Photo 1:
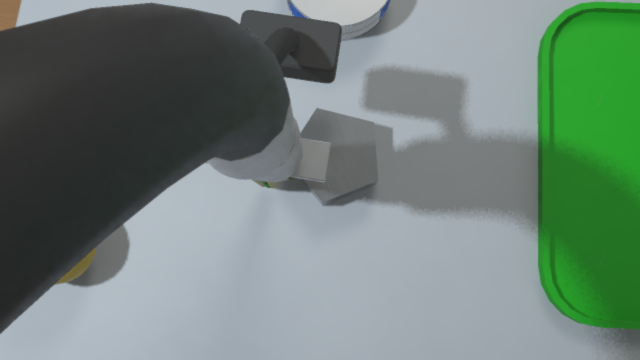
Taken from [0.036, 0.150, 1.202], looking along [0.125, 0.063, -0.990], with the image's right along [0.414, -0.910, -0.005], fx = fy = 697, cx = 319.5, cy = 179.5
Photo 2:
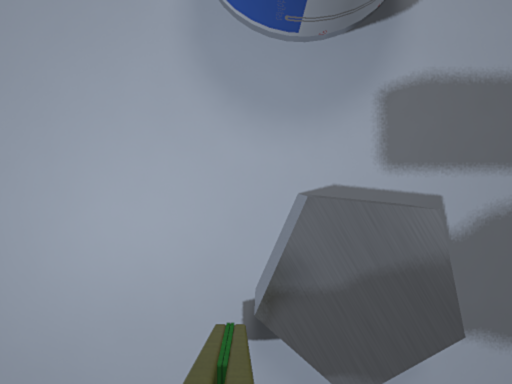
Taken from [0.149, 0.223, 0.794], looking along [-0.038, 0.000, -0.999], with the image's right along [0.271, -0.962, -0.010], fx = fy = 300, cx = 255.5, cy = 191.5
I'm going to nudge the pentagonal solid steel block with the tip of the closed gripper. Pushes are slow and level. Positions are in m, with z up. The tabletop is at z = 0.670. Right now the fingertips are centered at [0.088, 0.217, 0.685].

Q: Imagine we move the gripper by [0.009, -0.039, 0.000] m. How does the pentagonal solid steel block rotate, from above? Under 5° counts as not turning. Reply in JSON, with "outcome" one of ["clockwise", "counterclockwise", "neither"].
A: {"outcome": "counterclockwise"}
